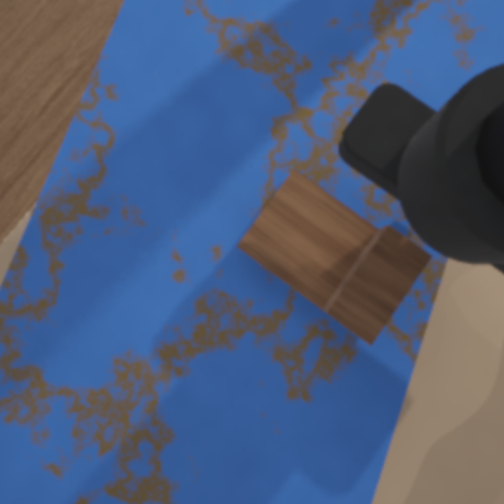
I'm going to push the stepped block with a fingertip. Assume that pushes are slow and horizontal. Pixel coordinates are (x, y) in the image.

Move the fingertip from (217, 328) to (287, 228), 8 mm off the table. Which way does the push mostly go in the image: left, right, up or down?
up

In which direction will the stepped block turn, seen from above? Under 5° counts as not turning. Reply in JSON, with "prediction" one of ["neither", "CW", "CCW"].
{"prediction": "CW"}
